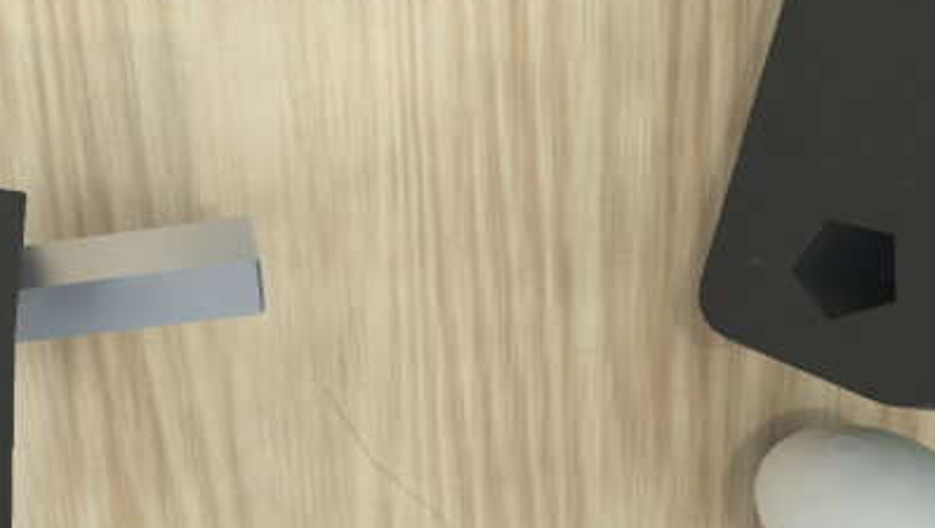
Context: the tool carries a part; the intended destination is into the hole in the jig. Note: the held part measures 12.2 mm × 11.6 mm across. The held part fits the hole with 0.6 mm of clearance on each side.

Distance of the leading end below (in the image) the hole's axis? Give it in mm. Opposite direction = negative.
7.9

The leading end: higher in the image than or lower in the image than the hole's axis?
lower

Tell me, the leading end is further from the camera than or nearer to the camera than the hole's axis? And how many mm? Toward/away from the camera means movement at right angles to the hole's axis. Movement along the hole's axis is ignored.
0.9 mm further

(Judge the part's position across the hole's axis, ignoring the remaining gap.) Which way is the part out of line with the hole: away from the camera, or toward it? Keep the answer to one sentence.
It is out of line away from the camera.

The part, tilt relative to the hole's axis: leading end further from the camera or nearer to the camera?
nearer

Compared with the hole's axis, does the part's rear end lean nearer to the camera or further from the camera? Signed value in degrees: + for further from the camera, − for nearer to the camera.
13

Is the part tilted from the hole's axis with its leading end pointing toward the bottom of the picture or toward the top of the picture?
up

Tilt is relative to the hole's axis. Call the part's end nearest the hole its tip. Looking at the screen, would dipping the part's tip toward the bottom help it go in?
Yes

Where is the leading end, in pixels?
(257, 265)

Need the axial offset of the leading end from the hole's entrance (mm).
78.3

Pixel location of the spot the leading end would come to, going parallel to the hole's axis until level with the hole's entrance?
(831, 328)

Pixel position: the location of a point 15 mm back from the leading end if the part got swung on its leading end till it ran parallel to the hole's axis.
(139, 252)
